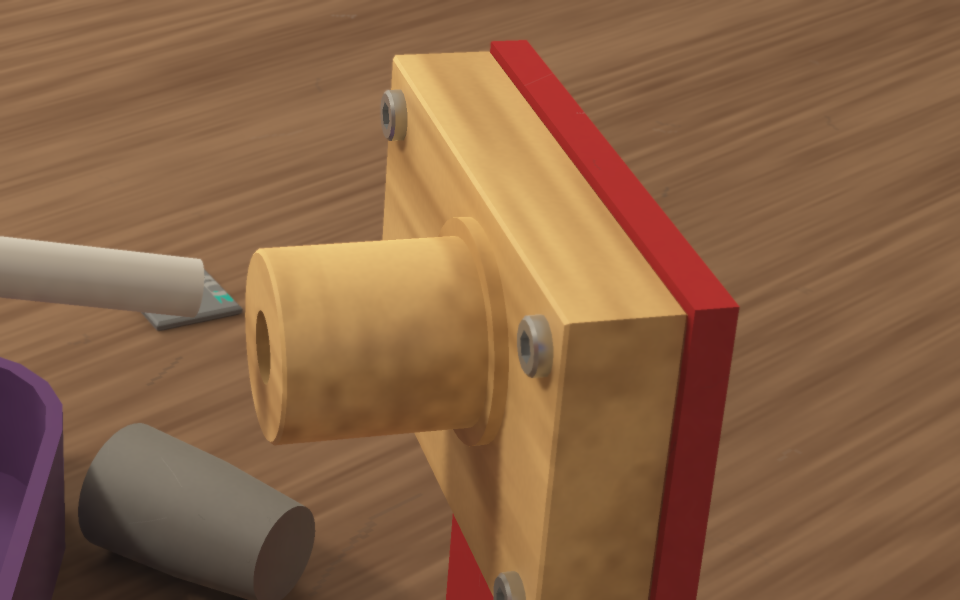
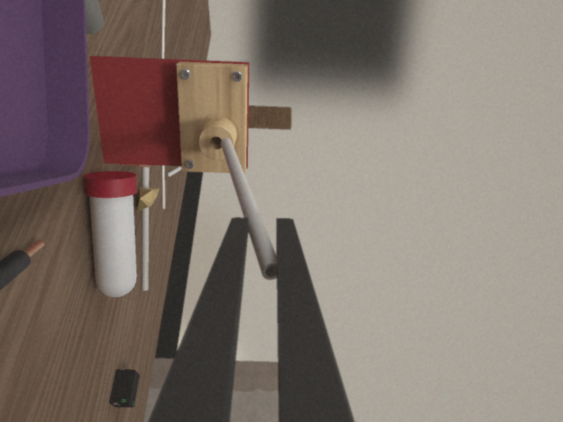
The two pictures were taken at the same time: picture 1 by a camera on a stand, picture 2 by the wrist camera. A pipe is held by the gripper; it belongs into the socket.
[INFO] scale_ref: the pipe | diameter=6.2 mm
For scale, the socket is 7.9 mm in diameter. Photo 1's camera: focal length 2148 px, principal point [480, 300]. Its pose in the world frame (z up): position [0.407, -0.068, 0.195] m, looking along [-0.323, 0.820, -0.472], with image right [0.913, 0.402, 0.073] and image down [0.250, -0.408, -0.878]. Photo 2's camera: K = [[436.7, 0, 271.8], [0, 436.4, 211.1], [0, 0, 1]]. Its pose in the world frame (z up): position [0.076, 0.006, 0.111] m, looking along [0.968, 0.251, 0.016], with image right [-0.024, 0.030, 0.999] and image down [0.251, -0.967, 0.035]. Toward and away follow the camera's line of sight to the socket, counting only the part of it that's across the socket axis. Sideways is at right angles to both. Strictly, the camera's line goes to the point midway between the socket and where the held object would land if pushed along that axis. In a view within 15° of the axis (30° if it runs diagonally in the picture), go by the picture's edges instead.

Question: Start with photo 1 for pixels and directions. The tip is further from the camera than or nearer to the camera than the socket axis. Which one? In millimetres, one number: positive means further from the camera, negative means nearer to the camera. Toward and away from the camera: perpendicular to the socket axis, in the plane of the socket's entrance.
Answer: -1.1
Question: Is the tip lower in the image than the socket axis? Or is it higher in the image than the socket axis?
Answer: Higher
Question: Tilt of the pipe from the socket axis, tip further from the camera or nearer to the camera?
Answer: Further
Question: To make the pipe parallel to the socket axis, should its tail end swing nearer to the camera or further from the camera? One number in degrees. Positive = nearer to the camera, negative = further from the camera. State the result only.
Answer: -5.8
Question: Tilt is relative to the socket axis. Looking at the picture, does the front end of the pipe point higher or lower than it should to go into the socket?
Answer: lower
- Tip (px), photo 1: [196, 288]
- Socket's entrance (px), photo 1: [263, 347]
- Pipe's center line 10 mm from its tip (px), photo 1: [101, 278]
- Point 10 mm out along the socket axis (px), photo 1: [168, 354]
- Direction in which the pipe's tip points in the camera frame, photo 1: [0.92, 0.10, 0.37]
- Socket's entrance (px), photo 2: [216, 143]
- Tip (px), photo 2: [226, 143]
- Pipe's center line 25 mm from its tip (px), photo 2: [231, 157]
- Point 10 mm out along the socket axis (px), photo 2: [214, 148]
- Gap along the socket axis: 6.8 mm
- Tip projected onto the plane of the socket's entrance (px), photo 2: [227, 139]
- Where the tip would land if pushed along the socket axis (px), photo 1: [260, 283]
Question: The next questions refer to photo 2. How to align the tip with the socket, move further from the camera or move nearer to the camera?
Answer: Further
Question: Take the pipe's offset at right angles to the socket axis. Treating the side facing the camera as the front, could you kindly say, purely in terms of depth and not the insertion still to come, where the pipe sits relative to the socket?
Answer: In front of it
